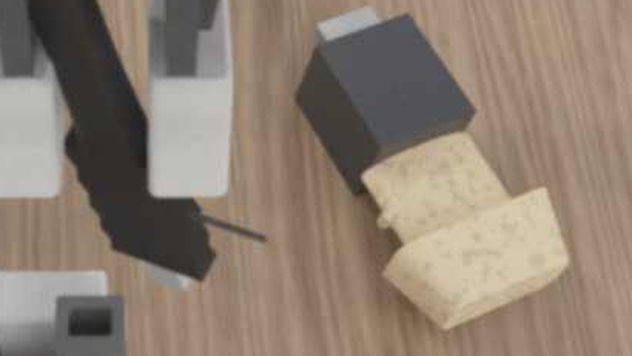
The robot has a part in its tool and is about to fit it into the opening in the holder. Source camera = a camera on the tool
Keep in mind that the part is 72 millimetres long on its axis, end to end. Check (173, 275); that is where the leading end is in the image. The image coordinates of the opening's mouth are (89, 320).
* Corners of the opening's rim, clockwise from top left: (68, 307), (111, 306), (111, 334), (67, 334)
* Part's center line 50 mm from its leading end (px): (73, 31)
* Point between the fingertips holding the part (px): (106, 137)
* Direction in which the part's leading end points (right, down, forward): [0.21, 0.45, 0.87]
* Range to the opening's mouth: 16.0 cm
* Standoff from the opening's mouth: 0.7 mm
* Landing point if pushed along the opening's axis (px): (172, 278)
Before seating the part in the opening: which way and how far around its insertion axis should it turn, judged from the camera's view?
counterclockwise 27°
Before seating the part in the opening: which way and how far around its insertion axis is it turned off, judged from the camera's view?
clockwise 27°
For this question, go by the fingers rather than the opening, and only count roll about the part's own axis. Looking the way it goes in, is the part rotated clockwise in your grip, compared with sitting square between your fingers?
Yes
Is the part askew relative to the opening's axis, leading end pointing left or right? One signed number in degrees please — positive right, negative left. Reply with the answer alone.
+11
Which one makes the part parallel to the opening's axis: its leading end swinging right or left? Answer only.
Left
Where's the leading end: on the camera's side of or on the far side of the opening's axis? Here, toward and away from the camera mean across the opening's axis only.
Far side
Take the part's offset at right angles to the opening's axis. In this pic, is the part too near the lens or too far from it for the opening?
Too far
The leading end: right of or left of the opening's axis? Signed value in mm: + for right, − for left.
+10.4
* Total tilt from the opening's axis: 11 degrees
